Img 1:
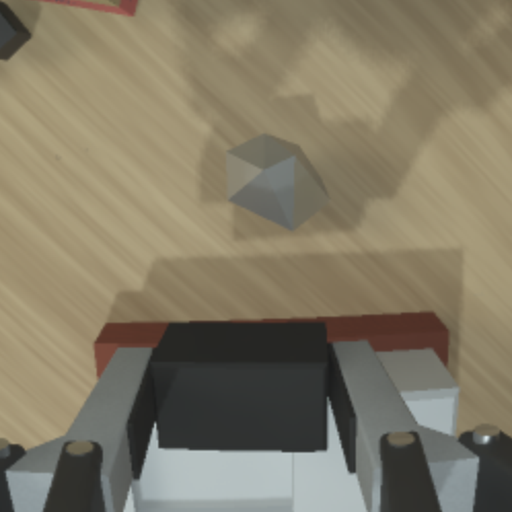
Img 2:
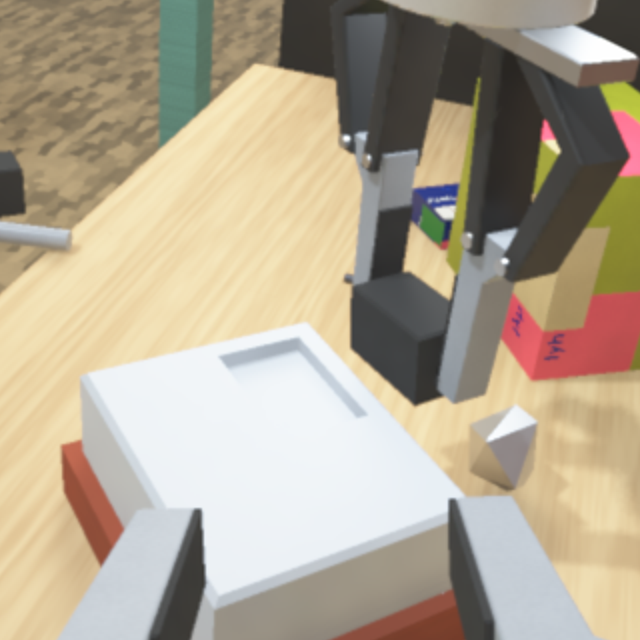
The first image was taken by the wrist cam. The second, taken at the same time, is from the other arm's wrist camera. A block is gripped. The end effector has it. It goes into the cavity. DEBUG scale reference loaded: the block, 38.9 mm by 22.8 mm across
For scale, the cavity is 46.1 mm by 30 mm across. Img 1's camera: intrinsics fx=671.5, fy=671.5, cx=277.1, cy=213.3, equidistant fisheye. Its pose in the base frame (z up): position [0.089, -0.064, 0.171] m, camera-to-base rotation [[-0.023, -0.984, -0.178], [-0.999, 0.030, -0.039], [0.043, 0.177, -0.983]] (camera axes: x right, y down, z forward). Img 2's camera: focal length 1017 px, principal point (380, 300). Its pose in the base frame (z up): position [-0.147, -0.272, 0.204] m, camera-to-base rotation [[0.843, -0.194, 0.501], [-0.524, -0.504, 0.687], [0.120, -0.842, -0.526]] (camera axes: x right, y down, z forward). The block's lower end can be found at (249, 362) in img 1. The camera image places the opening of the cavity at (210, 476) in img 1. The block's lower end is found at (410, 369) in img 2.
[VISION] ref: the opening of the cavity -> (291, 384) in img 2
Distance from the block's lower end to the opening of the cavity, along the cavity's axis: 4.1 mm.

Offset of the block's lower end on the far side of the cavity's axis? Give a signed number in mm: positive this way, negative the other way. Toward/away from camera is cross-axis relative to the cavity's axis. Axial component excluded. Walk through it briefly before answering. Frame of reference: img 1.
Img 1: leading end at (249, 362), cavity at (210, 476)
Img 2: leading end at (410, 369), cavity at (291, 384)
Let g be the gap along the axis, d the offset away from img 1's camera, and s the offset to the right in img 1
s ≈ 8.7 mm
In img 1 it looks -29.9 mm out along the axis: 0.54 g + 0.84 d - 0.04 s = -29.9
In img 2 it looks 8.3 mm out along the axis: 0.8 g - 0.26 d - 0.54 s = 8.3
Solving: g = 4.0 mm, d = -37.7 mm
Final answer: -37.7
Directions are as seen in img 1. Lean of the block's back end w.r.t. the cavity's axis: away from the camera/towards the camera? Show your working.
If it were straight, the block would be seen about 23° from end-on
It's seen about 26° from end-on
Its back end leans 26 - 23 = 3° away from the camera, so its leading end points towards the camera
Final answer: away
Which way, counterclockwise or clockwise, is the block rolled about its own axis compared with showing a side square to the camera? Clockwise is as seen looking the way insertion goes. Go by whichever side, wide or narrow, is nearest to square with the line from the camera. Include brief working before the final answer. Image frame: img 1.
Across its leading end, its midline runs from (177, 361) to (322, 362)
Square to the camera, that would run from (178, 347) to (320, 376)
So it's rolled about 12° counterclockwise
Final answer: counterclockwise
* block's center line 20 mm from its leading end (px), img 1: (241, 400)
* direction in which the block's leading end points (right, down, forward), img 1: [0.05, -0.23, 0.97]
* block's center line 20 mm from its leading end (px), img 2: (413, 315)
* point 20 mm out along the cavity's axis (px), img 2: (295, 332)
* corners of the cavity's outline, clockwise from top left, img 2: (217, 355), (298, 336), (368, 415), (282, 440)
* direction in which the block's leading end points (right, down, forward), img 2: [-0.03, 0.87, 0.48]
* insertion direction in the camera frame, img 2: [-0.12, 0.84, 0.53]
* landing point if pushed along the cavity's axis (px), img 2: (408, 379)
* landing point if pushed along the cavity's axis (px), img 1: (249, 356)
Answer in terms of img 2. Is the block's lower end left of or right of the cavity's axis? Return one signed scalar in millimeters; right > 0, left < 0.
37.2
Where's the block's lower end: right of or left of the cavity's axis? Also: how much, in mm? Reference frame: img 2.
right, 37.2 mm
